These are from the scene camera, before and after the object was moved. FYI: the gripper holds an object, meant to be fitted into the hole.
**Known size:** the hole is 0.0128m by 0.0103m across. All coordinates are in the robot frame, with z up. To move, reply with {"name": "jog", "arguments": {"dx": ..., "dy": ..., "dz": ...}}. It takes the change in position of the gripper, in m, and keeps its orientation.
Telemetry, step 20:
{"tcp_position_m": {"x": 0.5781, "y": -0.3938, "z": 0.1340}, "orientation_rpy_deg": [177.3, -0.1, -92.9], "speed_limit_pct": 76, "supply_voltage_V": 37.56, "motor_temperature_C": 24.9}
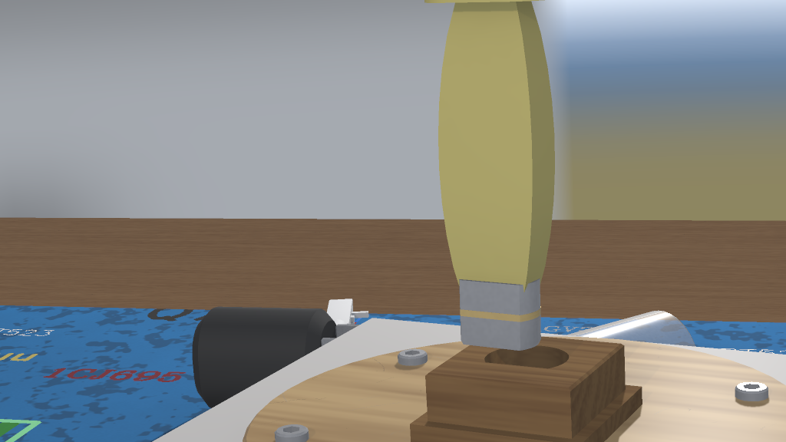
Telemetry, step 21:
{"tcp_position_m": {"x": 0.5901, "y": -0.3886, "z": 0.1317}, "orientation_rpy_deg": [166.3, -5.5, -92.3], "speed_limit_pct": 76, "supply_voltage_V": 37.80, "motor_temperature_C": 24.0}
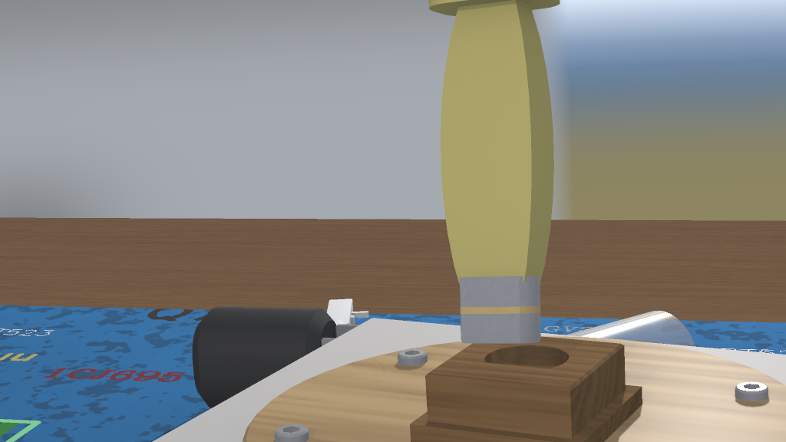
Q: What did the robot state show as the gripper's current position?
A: {"x": 0.5901, "y": -0.3886, "z": 0.1317}
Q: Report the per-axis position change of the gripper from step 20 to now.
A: {"x": 0.0120, "y": 0.0052, "z": -0.0023}
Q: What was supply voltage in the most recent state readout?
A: 37.80 V
